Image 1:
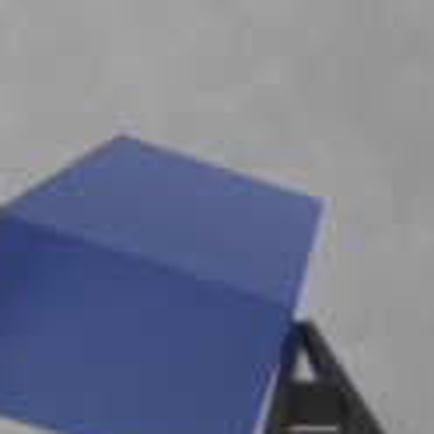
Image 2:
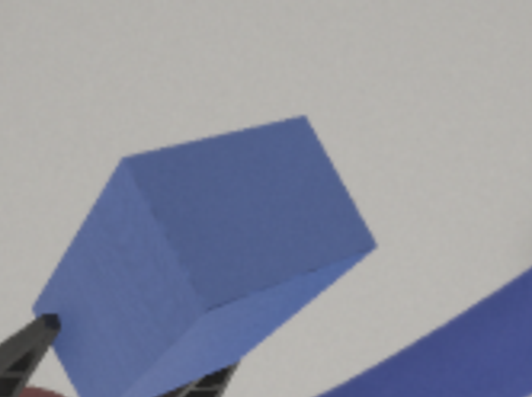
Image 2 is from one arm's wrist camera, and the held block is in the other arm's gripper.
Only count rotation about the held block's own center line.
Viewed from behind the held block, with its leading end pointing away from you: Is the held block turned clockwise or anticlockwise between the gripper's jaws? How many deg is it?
Clockwise, 19°

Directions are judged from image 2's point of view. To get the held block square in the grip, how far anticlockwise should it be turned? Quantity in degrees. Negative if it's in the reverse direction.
-19
